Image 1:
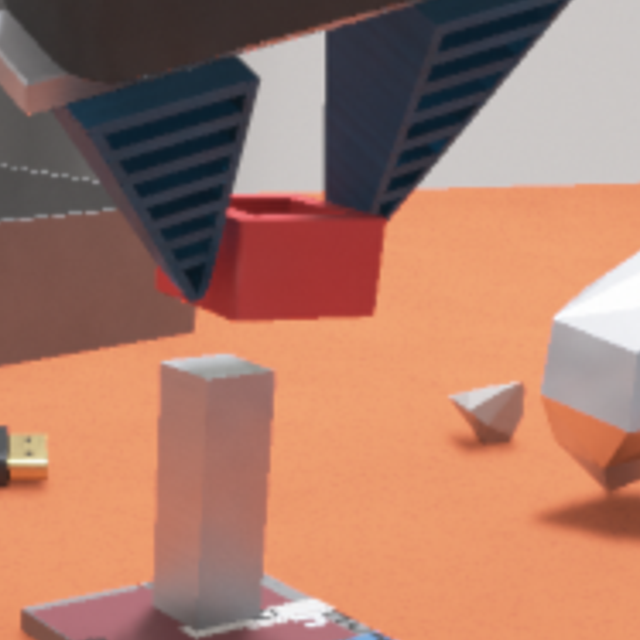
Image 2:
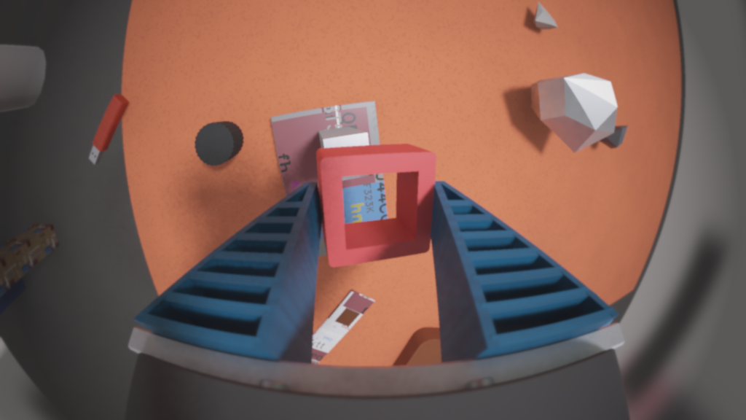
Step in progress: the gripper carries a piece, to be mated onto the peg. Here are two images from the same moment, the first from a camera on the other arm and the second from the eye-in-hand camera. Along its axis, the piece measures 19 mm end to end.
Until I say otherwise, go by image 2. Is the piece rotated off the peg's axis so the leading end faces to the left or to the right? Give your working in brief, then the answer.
Leading end at (366, 192)
10 mm back along its center line: (373, 201)
If it were straight, that would be at (372, 200)
The difference has a component of 1.0 px to the right
At about 3.07 px/mm, that's 1.0 / 3.07 = 0.3 mm
Its back end leans asin(0.3 / 10) = 2° that way, so its leading end points to the left
Answer: left
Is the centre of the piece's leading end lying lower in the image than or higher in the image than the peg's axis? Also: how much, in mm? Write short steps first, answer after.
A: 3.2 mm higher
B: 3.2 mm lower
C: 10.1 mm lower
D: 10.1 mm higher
Leading end at (366, 192), peg at (348, 157)
Gap along the axis ≈ 14.8 mm
Pushed straight on, it lands at (359, 181)
Its miss has a component of 24.8 px toward the bottom of the picture
Scale that way ≈ 2.45 px/mm
Offset = 24.8 / 2.45 = 10.1 mm
Answer: C
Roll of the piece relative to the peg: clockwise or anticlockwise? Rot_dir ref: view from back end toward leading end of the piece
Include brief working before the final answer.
Across its leading end, its midline runs from (319, 196) to (410, 188)
Matched to the peg, that would run from (319, 201) to (410, 183)
So it's rolled about 6° clockwise
Answer: clockwise
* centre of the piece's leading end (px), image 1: (263, 302)
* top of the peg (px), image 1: (217, 366)
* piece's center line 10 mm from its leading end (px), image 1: (267, 252)
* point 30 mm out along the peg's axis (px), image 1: (224, 218)
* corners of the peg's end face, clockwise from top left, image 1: (160, 361), (227, 353), (276, 370), (207, 379)
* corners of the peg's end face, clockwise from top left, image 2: (323, 139), (367, 132), (372, 175), (329, 182)
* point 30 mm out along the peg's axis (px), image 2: (363, 174)
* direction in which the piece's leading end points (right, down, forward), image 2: [-0.26, -0.35, 0.90]
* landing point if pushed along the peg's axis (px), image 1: (258, 375)
